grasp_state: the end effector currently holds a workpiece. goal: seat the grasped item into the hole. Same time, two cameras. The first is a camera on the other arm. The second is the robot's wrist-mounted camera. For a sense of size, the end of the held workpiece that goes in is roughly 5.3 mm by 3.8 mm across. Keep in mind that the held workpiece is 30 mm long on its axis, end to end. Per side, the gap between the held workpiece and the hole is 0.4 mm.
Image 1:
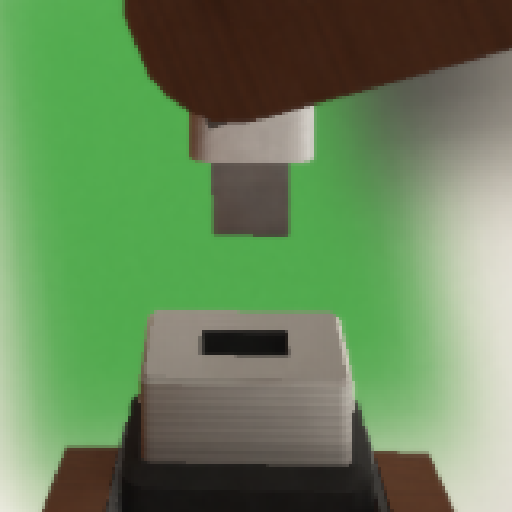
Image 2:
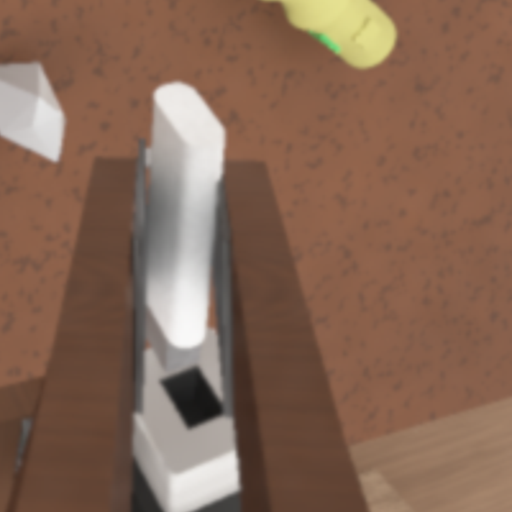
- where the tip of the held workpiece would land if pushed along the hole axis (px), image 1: [253, 363]
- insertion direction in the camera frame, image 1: [0.03, 0.99, 0.15]
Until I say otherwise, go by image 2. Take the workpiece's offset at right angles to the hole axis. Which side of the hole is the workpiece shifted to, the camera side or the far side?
The camera side, 2.6 mm.
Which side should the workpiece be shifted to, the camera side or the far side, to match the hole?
The far side, 2.6 mm.
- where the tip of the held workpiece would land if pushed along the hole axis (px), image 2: [164, 413]
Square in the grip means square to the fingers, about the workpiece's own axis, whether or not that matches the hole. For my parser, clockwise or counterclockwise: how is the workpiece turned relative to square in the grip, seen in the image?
counterclockwise
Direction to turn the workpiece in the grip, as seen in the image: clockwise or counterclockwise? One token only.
clockwise
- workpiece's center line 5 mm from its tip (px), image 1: [251, 158]
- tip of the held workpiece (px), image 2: [170, 347]
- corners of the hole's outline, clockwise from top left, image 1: [203, 330], [284, 331], [286, 355], [202, 354]
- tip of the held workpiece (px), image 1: [251, 227]
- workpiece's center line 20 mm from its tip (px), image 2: [182, 200]
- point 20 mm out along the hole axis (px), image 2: [205, 260]
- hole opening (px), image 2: [193, 396]
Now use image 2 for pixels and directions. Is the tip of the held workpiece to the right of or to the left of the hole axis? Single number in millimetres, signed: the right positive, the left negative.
-2.8
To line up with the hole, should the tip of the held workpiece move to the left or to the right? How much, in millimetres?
2.8 mm right
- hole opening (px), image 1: [244, 342]
